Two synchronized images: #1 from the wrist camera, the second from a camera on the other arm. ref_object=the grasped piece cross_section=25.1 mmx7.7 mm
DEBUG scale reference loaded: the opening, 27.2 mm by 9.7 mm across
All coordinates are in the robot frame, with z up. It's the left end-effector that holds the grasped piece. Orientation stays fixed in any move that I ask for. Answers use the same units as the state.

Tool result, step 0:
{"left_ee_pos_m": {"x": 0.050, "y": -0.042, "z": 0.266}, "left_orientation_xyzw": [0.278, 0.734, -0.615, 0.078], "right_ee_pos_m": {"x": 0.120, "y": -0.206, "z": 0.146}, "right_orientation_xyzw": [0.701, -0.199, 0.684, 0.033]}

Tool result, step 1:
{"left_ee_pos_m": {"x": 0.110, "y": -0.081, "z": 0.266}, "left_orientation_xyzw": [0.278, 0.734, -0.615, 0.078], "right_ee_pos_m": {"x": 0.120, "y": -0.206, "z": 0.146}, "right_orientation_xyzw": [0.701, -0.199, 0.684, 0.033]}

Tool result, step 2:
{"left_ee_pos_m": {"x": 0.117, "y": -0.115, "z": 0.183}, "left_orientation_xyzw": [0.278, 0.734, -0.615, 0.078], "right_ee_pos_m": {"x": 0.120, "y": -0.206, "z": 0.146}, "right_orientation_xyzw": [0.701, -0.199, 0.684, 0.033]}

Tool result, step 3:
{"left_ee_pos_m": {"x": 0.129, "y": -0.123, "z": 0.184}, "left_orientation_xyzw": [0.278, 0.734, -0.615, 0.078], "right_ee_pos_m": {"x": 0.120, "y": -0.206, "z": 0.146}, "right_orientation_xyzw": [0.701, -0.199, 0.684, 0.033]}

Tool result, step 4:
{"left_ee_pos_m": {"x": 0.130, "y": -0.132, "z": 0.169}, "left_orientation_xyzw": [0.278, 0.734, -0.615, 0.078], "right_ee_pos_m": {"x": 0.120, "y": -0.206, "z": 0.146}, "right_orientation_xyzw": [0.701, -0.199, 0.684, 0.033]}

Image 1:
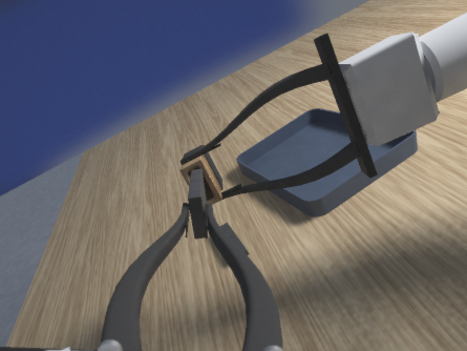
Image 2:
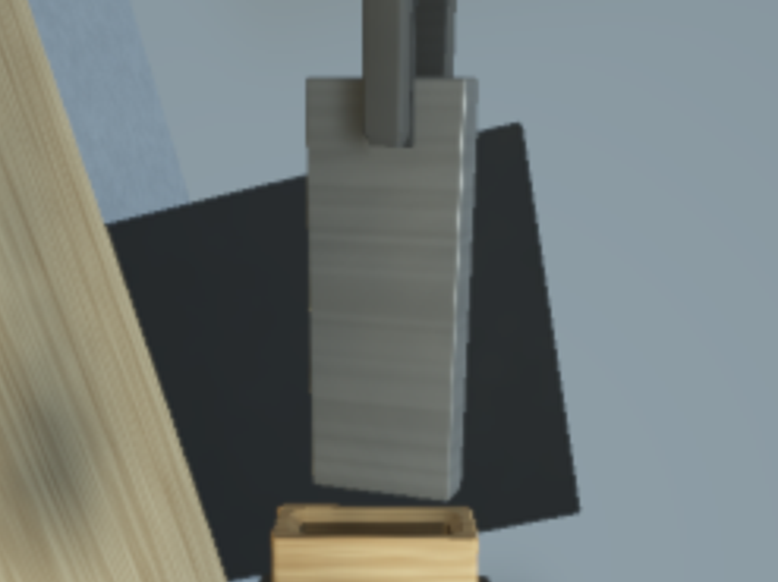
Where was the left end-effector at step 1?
{"x": 0.110, "y": -0.081, "z": 0.266}

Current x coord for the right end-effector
0.120 m
